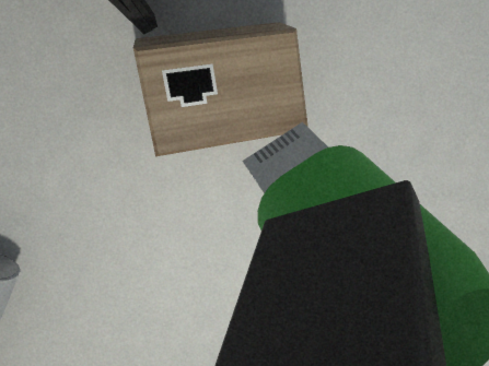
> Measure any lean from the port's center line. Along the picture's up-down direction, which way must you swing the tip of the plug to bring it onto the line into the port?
Downward
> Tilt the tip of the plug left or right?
Right
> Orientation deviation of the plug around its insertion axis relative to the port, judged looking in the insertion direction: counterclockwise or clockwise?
counterclockwise
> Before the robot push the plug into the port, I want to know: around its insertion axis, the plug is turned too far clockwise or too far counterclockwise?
Too far counterclockwise
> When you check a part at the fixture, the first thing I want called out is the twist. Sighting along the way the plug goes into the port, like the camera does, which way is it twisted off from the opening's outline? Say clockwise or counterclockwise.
counterclockwise
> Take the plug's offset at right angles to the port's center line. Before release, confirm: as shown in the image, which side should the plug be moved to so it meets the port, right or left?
Left
